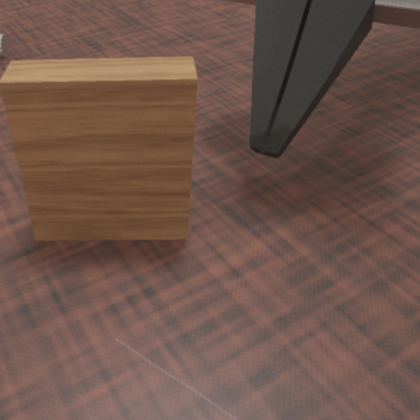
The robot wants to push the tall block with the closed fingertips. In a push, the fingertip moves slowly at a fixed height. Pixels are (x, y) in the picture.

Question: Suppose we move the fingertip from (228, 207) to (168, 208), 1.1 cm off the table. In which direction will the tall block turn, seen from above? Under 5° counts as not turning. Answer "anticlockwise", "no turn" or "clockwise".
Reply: no turn
